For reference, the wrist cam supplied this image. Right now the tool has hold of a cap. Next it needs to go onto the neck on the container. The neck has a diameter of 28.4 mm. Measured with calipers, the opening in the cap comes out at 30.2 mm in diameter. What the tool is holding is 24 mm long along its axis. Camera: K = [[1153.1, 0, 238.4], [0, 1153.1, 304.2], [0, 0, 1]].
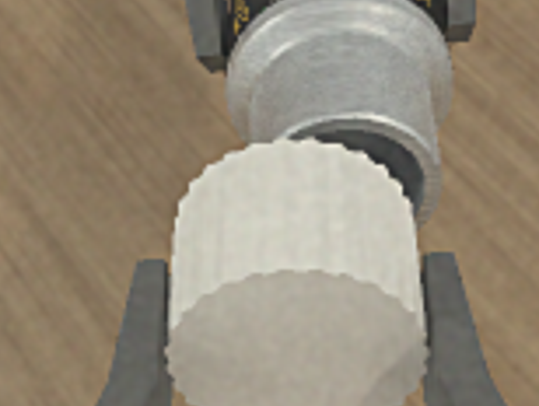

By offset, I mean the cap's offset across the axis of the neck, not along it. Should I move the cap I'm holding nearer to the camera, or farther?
I should move it nearer.
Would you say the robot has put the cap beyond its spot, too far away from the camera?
Yes
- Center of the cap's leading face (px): (293, 231)
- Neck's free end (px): (346, 192)
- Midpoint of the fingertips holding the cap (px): (295, 296)
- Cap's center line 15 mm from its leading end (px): (295, 307)
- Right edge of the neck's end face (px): (439, 187)
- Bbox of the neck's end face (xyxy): [253, 118, 439, 257]
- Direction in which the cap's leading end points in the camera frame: [0.02, -0.73, 0.68]
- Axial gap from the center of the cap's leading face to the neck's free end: 6 mm
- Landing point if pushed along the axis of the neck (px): (293, 203)
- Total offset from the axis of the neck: 8 mm
